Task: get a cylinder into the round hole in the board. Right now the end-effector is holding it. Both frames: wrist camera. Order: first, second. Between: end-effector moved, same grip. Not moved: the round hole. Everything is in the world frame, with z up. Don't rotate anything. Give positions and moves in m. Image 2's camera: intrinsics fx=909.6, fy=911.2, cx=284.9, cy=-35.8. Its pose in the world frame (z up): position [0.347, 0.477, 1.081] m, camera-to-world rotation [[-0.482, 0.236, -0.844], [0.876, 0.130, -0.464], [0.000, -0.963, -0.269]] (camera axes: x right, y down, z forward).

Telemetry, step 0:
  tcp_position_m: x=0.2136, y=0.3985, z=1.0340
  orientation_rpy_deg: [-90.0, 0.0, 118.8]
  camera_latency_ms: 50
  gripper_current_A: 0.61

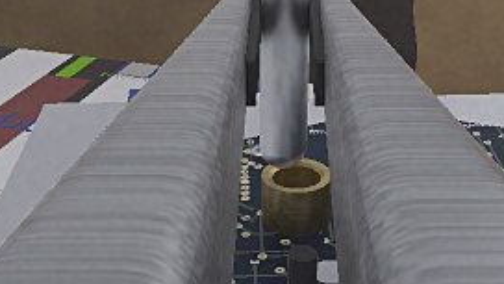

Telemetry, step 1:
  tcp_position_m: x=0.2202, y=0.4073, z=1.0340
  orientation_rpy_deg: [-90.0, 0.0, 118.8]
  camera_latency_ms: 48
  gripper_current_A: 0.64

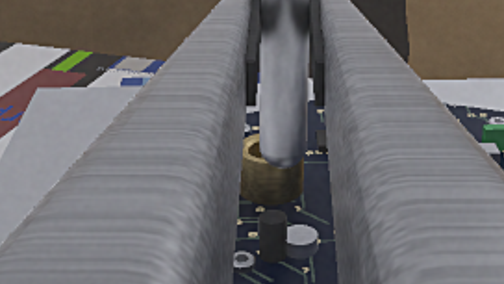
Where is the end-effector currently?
x=0.2202, y=0.4073, z=1.0340
